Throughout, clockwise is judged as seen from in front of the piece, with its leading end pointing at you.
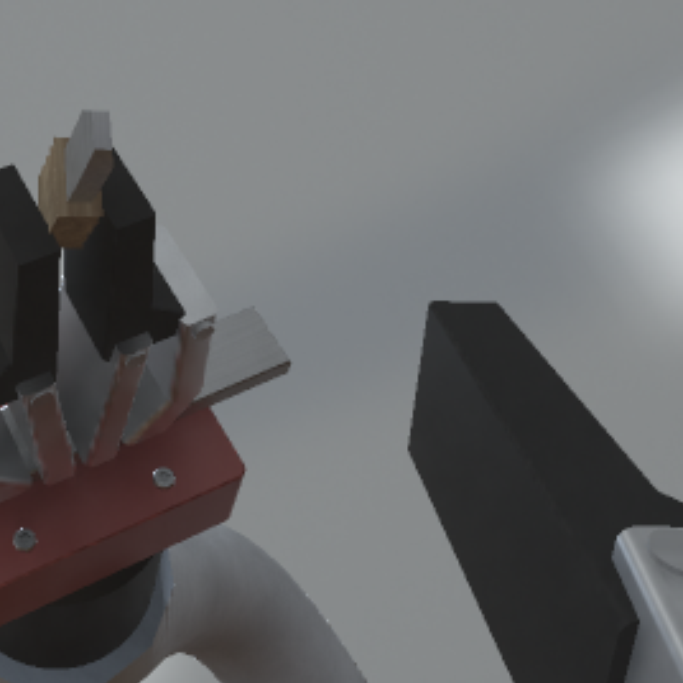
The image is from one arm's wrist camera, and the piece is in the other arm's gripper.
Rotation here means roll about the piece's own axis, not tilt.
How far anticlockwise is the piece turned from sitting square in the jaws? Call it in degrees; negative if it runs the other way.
-20
